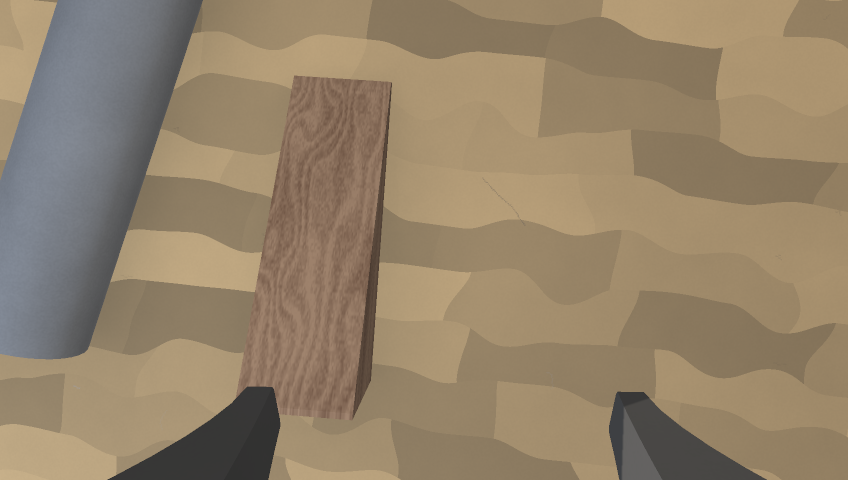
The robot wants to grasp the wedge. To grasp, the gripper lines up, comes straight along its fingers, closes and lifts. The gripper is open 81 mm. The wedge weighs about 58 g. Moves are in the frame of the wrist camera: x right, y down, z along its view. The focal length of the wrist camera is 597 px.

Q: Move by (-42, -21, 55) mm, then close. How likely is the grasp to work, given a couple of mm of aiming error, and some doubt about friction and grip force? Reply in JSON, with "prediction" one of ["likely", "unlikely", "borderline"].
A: {"prediction": "likely"}
